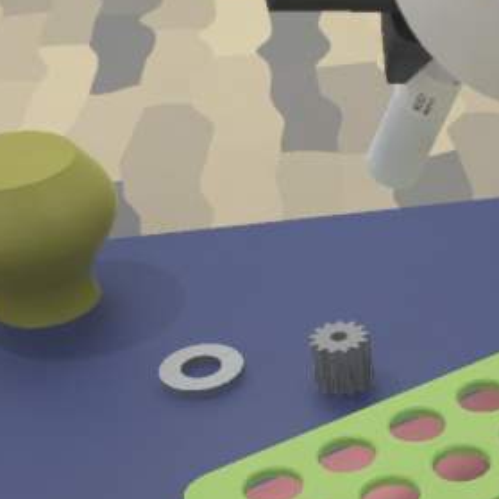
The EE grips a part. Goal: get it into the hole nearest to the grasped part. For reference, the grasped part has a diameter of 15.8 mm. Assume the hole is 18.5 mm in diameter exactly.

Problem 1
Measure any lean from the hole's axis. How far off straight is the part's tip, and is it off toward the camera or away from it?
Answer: 24°, away from the camera
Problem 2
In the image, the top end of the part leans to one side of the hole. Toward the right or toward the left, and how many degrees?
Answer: Toward the right, 21°
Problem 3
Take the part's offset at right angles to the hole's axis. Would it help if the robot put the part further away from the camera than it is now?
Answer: No
